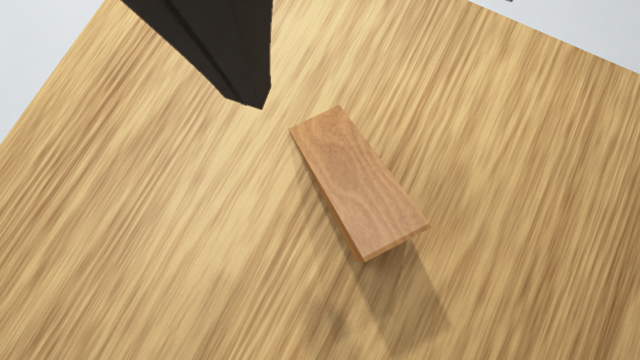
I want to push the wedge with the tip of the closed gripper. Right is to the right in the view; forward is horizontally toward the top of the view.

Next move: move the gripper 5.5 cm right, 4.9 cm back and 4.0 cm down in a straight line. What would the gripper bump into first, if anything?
The wedge
